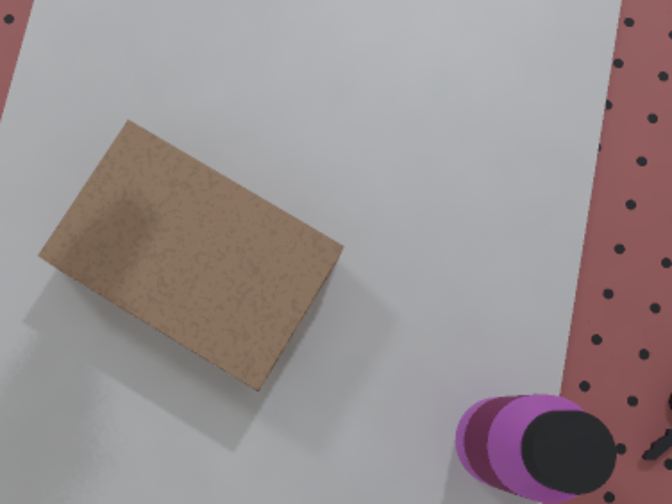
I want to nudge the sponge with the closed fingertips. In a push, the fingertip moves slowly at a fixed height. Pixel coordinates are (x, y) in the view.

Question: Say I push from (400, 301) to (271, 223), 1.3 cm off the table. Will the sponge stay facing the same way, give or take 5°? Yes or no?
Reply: No

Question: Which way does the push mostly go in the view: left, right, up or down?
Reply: left
